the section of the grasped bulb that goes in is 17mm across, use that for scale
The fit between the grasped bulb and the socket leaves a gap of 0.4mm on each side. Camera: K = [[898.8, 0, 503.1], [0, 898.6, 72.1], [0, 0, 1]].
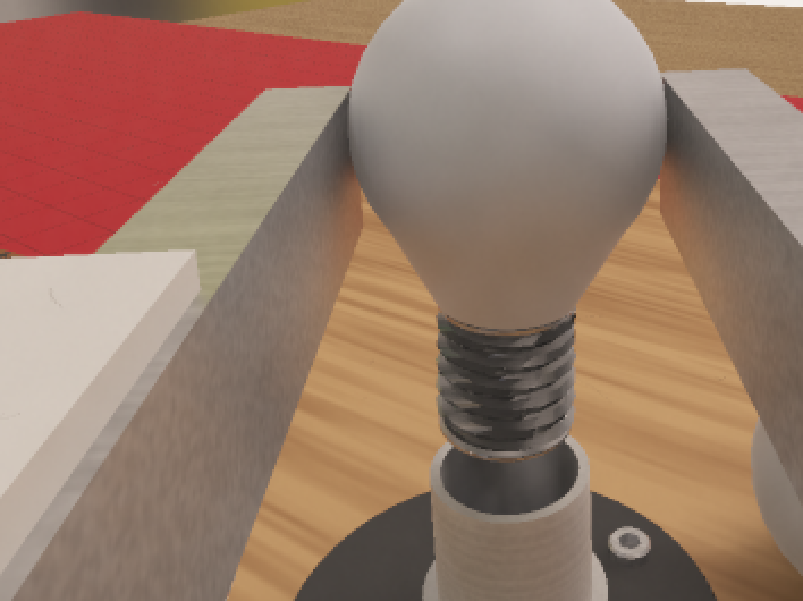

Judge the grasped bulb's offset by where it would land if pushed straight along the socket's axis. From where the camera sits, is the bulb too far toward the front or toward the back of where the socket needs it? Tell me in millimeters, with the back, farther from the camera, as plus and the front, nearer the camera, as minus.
-4 mm
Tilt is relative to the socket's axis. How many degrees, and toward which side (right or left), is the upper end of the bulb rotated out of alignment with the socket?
3° to the right
